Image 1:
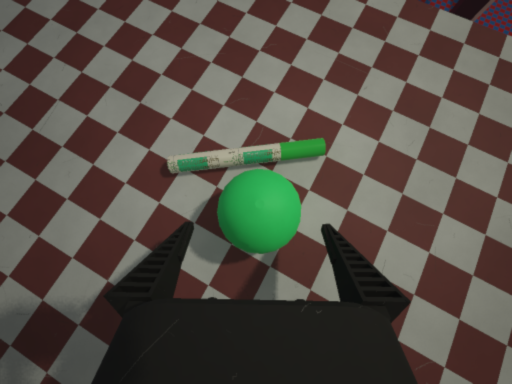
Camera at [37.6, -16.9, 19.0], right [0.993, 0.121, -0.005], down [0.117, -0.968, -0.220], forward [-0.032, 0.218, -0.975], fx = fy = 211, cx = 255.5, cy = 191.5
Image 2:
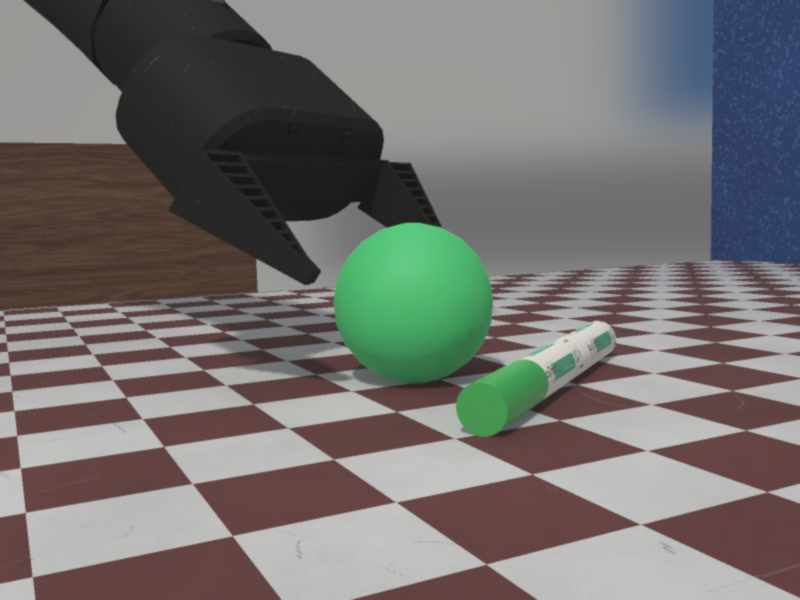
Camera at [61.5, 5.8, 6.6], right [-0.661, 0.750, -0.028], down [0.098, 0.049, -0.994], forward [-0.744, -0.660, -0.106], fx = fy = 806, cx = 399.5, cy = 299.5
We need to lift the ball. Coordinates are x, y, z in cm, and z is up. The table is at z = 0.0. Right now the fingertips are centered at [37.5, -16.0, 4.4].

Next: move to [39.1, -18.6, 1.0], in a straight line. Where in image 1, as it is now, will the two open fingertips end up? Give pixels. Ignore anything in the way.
[219, 262] and [326, 264]

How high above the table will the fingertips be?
1.0 cm

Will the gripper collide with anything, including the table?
No.
